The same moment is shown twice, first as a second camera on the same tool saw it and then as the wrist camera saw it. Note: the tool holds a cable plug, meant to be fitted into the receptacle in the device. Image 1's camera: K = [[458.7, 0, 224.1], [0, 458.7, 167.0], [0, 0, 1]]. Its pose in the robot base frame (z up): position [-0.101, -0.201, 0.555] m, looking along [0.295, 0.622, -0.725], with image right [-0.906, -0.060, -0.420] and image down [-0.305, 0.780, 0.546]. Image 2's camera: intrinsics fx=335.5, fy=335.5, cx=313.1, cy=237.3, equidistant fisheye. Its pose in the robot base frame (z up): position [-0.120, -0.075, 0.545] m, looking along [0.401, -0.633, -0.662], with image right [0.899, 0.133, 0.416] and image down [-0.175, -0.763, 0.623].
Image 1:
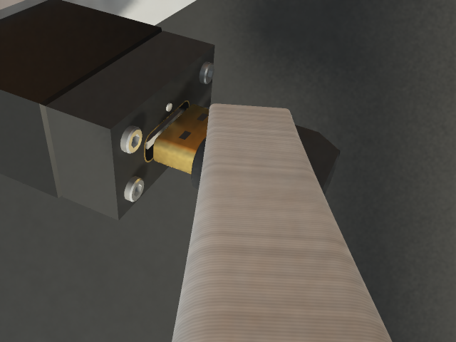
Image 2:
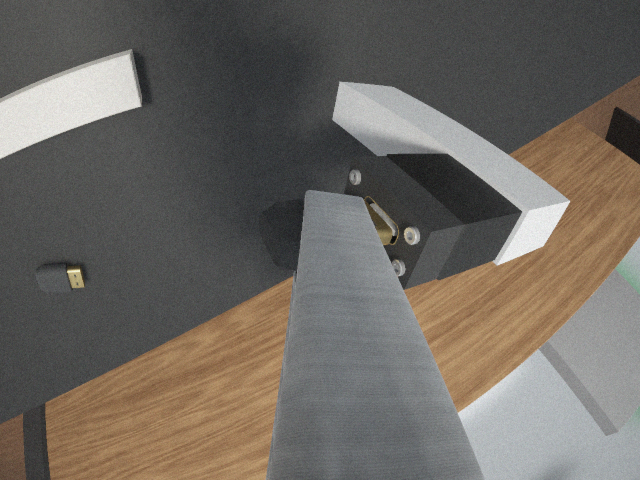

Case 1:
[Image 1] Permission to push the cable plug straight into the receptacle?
Yes. It's lined up and straight, so slide it straight in.
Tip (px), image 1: (174,131)
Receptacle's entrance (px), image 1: (168,130)
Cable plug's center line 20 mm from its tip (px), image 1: (251,157)
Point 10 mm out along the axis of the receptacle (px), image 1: (205,142)
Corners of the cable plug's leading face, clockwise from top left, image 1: (152,140), (194,100), (193,123), (152,164)
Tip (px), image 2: (375,221)
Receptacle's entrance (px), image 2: (379,219)
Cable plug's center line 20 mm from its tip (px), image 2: (323,229)
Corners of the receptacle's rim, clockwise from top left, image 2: (366,194), (400,229), (393,246), (361,211)
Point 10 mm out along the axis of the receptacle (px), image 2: (355,223)
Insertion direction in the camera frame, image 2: [0.90, -0.16, 0.42]
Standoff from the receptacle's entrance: 1.7 mm
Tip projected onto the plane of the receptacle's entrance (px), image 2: (379,220)
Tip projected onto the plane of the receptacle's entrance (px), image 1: (168,128)
